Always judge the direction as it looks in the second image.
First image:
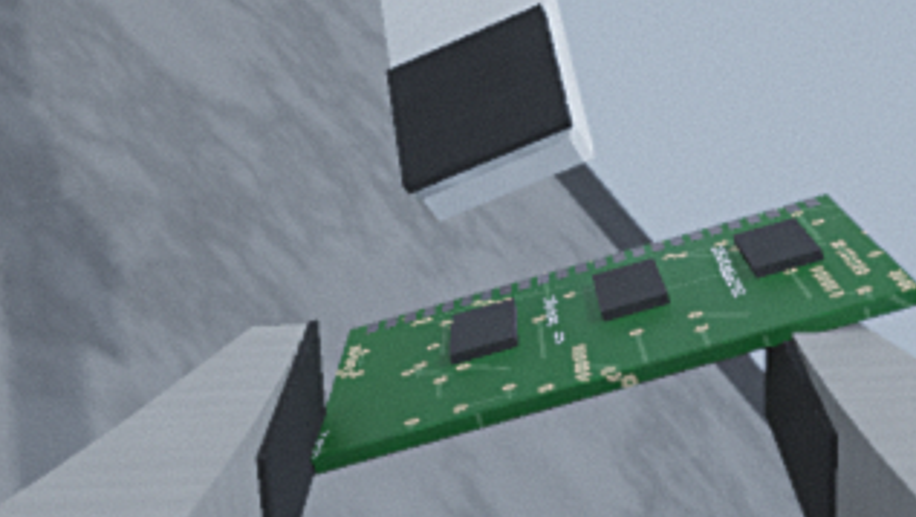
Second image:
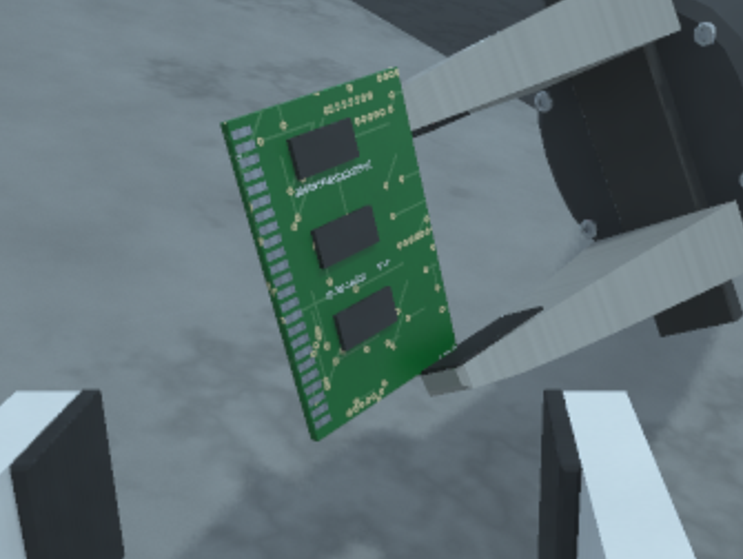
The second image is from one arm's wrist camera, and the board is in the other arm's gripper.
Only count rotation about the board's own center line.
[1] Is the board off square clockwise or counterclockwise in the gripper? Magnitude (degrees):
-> 14° clockwise
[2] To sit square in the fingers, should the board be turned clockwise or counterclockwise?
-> Counterclockwise
